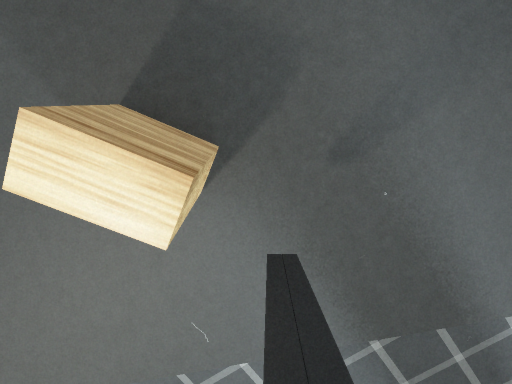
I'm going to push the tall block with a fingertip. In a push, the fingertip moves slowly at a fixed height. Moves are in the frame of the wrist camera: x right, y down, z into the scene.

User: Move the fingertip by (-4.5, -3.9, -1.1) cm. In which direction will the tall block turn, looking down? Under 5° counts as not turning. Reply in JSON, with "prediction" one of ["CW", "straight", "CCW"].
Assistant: {"prediction": "CCW"}
